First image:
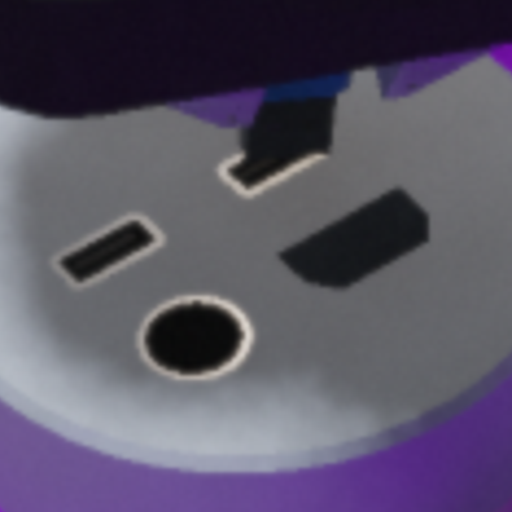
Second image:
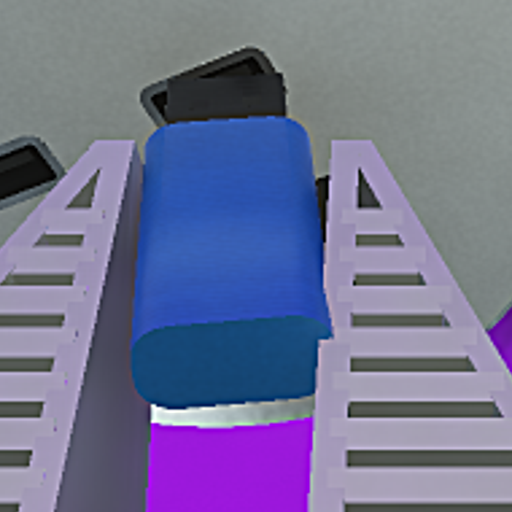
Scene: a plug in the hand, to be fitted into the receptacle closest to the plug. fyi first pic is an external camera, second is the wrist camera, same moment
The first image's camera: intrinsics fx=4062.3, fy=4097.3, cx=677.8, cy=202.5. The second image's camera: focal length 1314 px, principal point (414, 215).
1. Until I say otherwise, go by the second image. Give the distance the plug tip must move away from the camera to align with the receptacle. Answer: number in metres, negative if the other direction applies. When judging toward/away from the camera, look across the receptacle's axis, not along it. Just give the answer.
+0.001
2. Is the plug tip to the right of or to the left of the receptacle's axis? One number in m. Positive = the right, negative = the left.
+0.001
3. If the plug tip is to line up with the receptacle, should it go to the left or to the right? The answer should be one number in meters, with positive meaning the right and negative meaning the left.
-0.001
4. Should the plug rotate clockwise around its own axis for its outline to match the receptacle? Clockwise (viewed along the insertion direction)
No
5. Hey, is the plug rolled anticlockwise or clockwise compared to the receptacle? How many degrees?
24 degrees clockwise
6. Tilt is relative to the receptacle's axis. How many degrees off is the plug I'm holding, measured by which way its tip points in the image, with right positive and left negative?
-6°
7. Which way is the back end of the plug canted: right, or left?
It's canted right.
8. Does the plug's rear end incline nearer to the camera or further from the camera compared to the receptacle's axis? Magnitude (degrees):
5 degrees nearer
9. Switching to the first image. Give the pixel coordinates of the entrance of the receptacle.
(273, 159)
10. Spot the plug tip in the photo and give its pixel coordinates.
(284, 148)
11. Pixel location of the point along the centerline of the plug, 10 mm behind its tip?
(290, 91)
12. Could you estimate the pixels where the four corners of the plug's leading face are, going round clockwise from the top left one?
(237, 141), (323, 134), (331, 155), (244, 162)
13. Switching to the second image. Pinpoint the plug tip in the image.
(227, 94)
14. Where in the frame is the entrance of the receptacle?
(213, 95)
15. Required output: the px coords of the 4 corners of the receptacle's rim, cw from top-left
(148, 96), (254, 54), (277, 93), (173, 133)
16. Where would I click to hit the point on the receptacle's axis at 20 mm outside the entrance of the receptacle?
(187, 212)
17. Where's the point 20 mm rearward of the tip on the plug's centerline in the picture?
(230, 200)
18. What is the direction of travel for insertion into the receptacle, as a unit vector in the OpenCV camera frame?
[0.00, -0.62, 0.78]
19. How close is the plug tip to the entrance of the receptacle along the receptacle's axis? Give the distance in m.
0.001 m
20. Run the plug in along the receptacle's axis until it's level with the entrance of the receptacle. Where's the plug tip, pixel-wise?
(228, 89)
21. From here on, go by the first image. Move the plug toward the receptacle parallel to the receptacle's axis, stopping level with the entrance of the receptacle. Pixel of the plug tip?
(284, 153)
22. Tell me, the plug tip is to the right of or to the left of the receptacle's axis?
Right
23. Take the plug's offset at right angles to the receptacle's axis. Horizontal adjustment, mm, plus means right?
-2 mm
